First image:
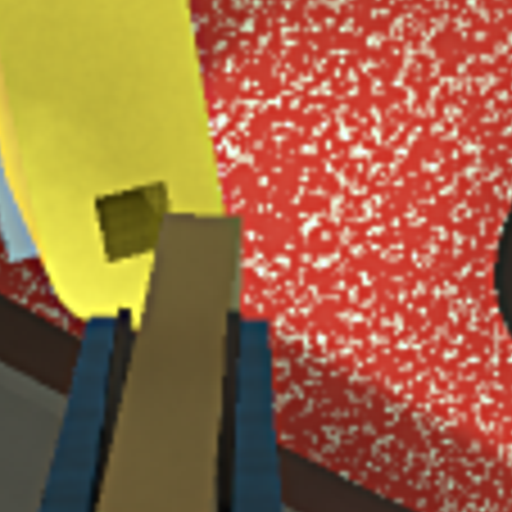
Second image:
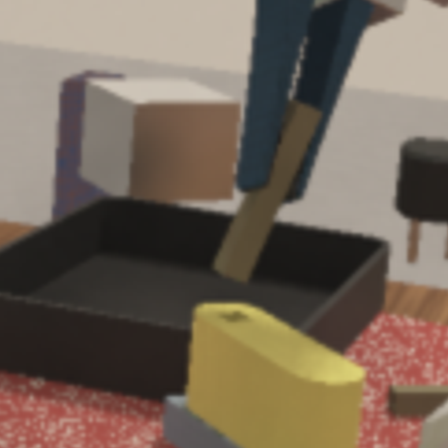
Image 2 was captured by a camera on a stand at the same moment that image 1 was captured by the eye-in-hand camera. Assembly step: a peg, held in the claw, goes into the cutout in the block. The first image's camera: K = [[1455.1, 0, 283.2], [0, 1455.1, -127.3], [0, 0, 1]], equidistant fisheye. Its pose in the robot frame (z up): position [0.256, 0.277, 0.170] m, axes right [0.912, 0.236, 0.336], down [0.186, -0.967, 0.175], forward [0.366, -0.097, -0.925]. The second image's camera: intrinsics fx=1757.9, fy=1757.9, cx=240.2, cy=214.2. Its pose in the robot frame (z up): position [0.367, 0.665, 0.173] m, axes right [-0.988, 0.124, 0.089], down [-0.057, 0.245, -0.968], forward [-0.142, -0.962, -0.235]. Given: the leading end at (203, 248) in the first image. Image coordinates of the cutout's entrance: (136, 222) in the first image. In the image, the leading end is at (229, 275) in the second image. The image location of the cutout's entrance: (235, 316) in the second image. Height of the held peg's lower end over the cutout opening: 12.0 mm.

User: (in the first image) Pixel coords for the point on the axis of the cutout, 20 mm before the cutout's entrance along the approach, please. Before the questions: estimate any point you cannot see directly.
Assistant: (191, 309)
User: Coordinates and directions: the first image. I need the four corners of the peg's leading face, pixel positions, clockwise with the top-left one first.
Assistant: (164, 212), (241, 214), (242, 282), (166, 281)
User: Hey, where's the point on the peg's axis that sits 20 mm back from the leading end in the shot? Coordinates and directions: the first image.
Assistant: (187, 351)
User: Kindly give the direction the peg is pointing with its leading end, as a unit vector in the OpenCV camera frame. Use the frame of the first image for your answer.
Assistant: [0.02, -0.19, 0.98]
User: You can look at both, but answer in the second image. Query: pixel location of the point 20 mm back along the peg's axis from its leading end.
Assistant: (260, 205)
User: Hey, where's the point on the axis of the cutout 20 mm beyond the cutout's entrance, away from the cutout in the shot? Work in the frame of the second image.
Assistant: (241, 243)
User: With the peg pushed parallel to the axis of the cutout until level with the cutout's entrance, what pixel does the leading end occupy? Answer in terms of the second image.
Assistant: (225, 319)
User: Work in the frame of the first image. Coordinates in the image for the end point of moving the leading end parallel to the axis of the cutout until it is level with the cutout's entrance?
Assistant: (169, 200)
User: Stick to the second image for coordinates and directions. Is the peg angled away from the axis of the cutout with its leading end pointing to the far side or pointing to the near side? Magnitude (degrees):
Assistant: 8° to the near side
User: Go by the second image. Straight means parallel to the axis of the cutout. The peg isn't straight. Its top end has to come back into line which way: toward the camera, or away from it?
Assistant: toward
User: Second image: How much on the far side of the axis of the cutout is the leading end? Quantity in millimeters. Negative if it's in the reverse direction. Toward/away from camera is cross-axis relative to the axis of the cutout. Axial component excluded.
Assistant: -3
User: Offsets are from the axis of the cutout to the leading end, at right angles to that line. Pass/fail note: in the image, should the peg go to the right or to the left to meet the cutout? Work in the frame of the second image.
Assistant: To the right
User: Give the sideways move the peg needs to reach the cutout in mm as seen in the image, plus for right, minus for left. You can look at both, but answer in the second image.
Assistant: +3 mm
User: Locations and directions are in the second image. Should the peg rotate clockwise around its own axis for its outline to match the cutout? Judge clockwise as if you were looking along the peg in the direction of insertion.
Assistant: no
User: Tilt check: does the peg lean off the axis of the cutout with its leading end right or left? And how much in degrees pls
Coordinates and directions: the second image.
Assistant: 19° left
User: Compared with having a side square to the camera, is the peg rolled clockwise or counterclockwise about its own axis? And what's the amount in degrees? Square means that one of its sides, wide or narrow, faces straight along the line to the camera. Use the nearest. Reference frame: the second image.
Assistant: Can't tell exactly from this view: probably between 12° counterclockwise and 73° counterclockwise. A closer look or another angle would help.
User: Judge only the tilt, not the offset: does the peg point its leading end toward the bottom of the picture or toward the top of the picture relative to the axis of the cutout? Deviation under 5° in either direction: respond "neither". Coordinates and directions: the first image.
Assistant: neither
